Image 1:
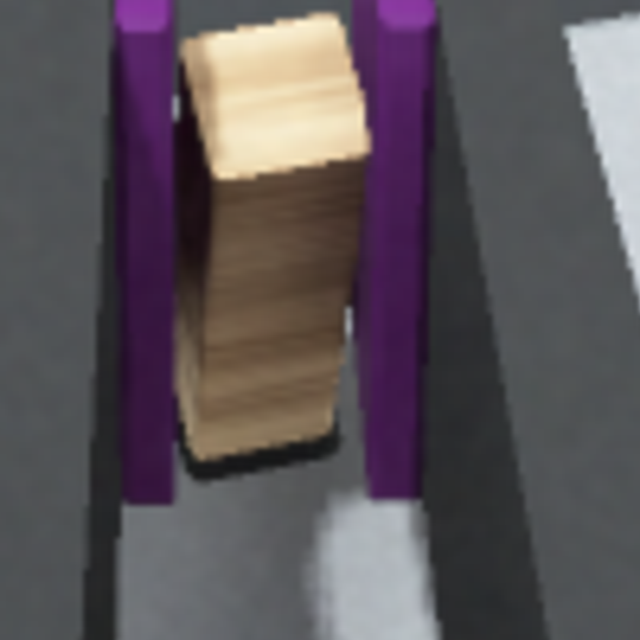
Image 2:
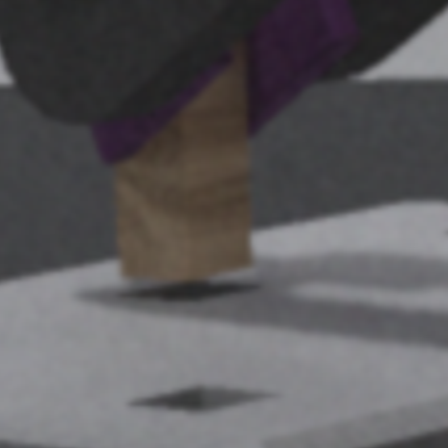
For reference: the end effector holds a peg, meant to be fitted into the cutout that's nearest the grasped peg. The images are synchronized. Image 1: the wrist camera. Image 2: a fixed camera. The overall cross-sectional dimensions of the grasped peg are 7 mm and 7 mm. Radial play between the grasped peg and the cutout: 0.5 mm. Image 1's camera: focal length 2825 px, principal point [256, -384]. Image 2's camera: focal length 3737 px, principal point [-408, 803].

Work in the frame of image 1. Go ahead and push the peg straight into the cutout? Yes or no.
Yes. It's lined up and straight, so push it straight in.
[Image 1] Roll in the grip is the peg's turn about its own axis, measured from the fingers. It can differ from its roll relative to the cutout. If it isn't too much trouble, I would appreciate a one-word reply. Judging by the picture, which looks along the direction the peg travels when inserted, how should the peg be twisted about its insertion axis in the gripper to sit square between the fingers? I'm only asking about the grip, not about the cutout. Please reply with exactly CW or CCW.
CW
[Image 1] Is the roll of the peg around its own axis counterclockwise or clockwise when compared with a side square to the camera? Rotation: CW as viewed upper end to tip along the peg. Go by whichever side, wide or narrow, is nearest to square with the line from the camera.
Counterclockwise
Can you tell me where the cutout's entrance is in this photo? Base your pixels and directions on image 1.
[248, 395]
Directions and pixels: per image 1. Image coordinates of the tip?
[247, 381]
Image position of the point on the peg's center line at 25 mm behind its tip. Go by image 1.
[274, 117]
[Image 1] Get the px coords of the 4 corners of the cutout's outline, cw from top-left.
[154, 338], [307, 308], [346, 454], [187, 486]
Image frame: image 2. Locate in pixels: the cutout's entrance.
[189, 291]
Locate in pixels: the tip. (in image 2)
[186, 272]
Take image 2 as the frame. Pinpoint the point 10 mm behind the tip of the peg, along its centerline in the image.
[179, 132]
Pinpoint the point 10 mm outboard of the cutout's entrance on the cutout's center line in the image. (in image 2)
[183, 151]
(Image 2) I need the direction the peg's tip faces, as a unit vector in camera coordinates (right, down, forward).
[0.09, 0.96, 0.26]
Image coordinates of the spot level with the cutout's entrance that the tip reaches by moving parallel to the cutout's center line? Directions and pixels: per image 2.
[187, 291]
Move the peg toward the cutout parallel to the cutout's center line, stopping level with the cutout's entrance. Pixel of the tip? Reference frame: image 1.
[246, 394]
